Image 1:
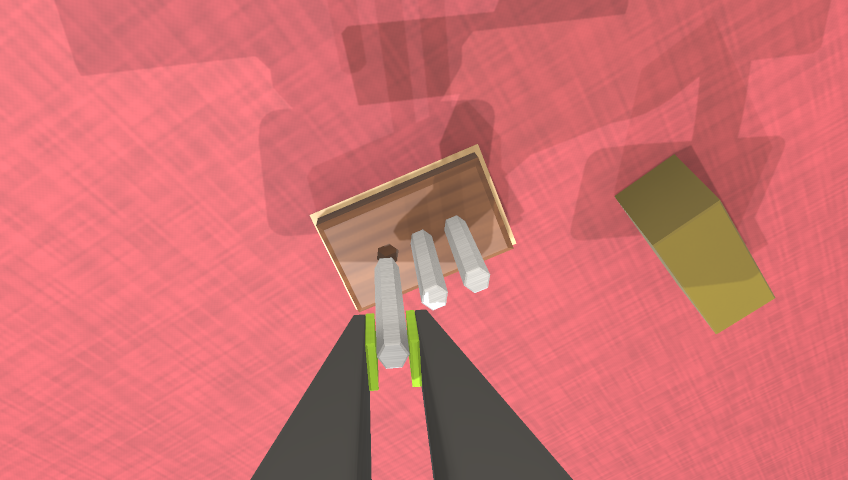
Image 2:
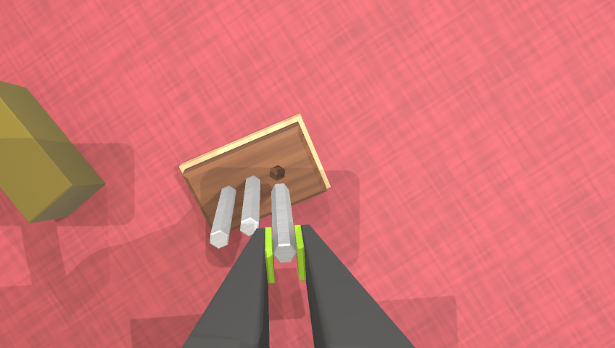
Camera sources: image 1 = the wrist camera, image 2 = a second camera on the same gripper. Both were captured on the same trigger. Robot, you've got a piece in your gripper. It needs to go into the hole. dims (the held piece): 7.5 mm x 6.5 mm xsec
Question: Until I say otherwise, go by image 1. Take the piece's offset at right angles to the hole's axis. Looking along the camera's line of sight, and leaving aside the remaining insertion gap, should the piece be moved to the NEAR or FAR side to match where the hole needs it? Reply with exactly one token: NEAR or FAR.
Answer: FAR

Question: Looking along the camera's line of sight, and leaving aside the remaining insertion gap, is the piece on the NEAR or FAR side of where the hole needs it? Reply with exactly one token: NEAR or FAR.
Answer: NEAR

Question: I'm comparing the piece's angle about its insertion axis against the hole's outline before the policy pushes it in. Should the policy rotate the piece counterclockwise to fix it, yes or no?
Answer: Yes.

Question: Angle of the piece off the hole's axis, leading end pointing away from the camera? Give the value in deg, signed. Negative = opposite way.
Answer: 0
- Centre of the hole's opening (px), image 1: (387, 254)
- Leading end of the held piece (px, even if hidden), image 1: (386, 267)
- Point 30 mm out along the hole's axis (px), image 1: (390, 290)
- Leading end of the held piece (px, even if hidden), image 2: (280, 190)
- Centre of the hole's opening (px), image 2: (277, 173)
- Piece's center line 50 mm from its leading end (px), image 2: (284, 245)
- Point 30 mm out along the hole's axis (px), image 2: (278, 197)
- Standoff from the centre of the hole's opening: 17 mm
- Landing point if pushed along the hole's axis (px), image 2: (279, 177)
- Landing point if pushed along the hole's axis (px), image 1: (385, 248)
